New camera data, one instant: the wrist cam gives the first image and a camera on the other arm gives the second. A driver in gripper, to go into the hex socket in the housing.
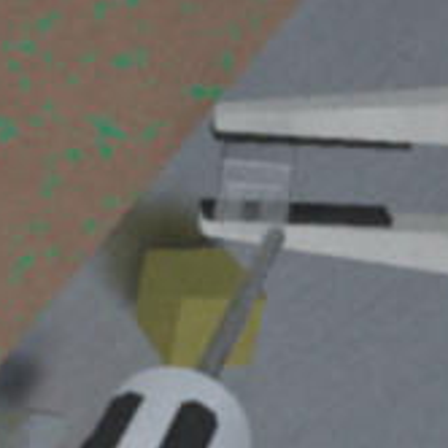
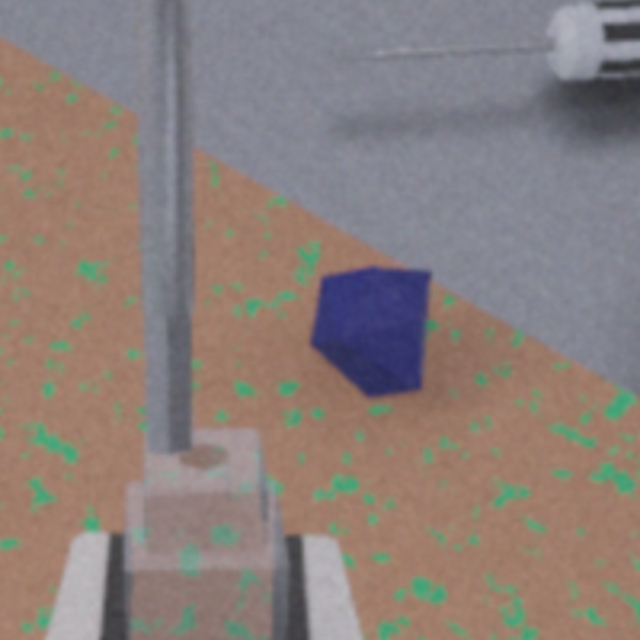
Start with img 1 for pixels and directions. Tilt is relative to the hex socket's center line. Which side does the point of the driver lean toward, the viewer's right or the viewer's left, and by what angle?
The viewer's right, 8.9°
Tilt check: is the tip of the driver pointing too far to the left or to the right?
right
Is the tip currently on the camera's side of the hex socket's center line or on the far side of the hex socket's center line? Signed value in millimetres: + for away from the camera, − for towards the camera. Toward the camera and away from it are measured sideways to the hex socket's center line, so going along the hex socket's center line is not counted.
3
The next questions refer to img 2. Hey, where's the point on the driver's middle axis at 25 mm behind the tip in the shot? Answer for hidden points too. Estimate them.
(164, 83)
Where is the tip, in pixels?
(170, 448)
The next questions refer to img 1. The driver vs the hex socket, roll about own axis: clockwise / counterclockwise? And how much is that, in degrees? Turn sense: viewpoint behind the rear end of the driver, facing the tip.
Hard to tell from this view: somewhere between 7.0° clockwise and 22.0° counterclockwise. A closer look or another angle would help.
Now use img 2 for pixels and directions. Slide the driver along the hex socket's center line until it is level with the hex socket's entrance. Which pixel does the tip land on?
(170, 487)
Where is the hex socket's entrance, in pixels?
(204, 456)
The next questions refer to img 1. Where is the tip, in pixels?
(275, 235)
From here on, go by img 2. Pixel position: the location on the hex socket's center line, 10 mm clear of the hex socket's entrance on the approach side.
(204, 332)
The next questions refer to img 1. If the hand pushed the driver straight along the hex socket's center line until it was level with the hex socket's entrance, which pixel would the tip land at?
(276, 227)
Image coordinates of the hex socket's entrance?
(251, 210)
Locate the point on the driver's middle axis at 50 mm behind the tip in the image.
(200, 388)
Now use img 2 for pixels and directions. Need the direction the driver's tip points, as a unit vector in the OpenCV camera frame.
[0.00, 0.95, 0.31]
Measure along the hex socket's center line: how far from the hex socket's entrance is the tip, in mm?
3 mm
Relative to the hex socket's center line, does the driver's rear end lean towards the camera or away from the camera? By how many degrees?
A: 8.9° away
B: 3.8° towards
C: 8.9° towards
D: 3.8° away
A
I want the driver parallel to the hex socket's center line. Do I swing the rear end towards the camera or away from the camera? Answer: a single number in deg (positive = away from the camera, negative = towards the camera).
-8.9
